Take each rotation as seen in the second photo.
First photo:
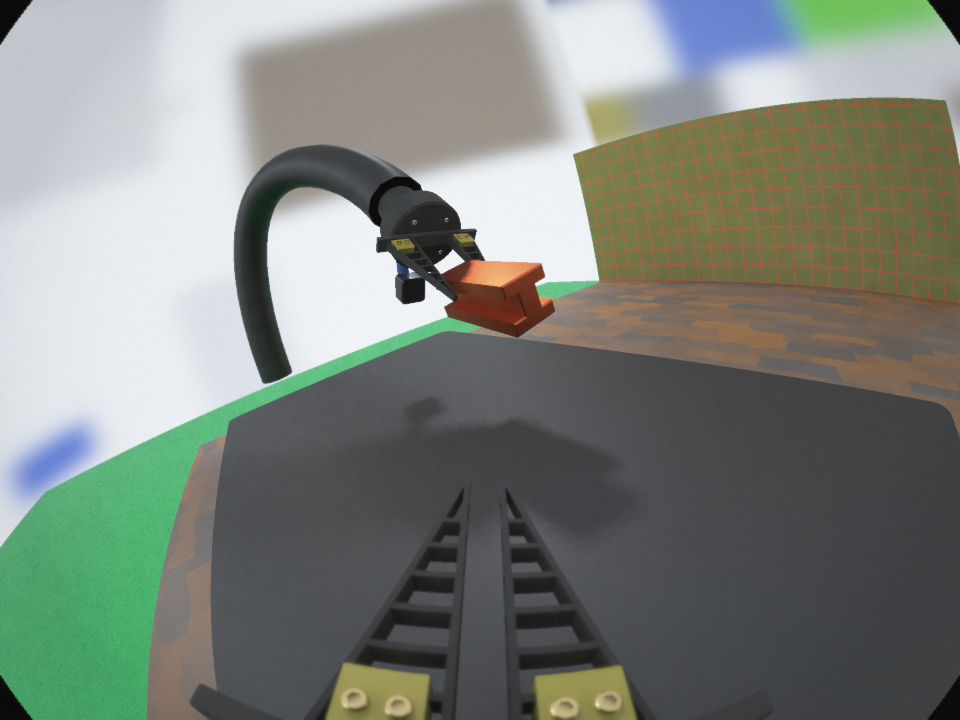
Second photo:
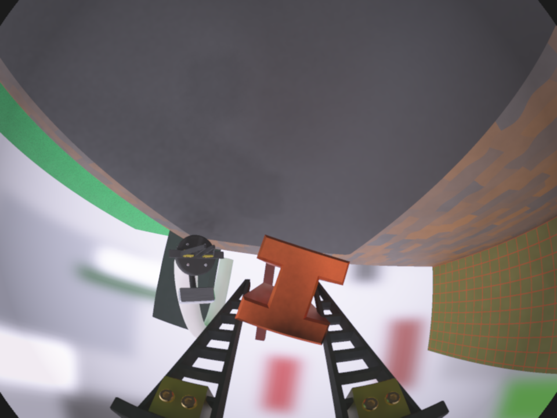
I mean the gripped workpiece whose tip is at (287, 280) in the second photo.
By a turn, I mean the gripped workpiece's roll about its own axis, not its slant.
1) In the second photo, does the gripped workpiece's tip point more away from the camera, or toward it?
away
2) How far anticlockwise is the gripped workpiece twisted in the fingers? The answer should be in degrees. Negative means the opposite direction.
-18
